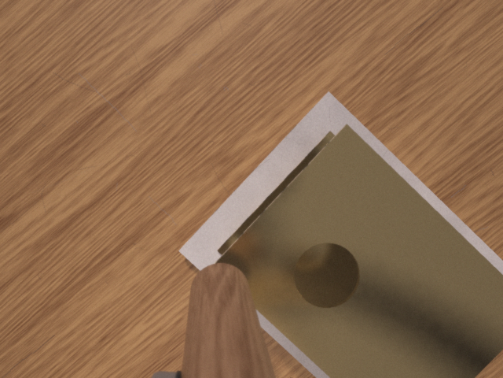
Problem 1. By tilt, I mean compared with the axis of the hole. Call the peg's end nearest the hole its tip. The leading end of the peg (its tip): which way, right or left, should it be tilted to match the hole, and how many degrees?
Right, 5°
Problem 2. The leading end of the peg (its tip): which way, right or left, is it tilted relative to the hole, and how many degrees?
Left, 5°
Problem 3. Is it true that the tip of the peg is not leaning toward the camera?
No
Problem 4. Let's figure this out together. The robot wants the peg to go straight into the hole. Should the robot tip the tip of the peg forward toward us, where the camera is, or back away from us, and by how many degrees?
Back away from us, 5 degrees.
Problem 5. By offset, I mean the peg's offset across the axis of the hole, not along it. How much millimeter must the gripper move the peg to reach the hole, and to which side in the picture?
41.2 mm to the right
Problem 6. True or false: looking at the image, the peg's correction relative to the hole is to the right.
True
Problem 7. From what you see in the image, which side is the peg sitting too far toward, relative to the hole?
The left
